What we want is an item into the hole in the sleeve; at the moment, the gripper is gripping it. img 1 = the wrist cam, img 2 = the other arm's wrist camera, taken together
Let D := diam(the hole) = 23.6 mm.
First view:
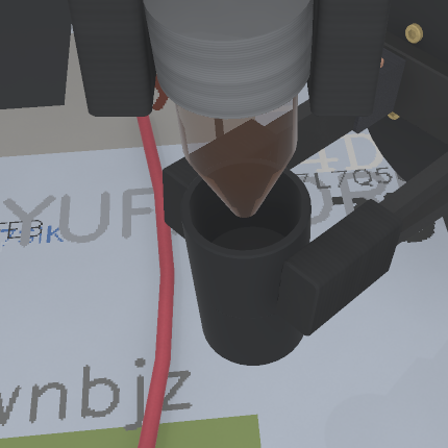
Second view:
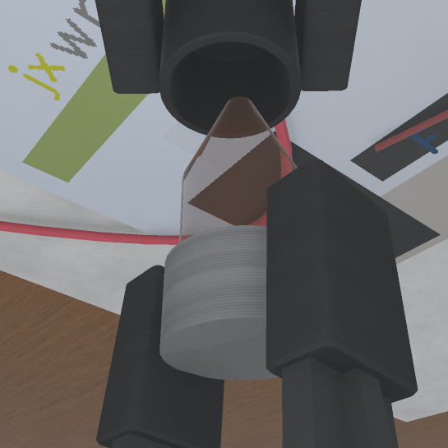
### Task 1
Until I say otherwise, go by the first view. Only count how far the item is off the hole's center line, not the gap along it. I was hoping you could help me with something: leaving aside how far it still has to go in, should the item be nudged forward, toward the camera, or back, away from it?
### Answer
back
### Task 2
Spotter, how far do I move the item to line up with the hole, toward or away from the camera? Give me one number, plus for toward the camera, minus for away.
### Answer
-3 mm
